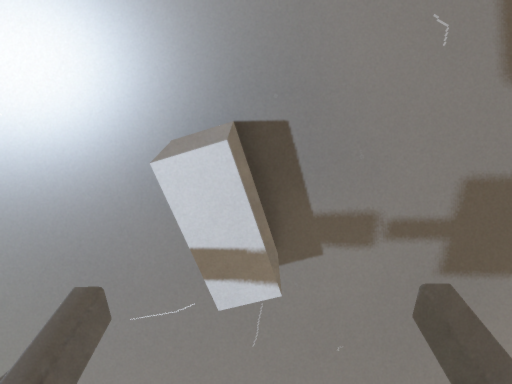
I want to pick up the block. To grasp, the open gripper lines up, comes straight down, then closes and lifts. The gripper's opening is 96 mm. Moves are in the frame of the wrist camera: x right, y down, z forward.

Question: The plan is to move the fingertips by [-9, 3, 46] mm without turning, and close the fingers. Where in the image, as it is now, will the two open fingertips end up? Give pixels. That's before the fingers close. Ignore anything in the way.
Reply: [134, 275] and [344, 273]

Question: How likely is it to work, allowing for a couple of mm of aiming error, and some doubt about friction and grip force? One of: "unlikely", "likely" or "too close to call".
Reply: too close to call
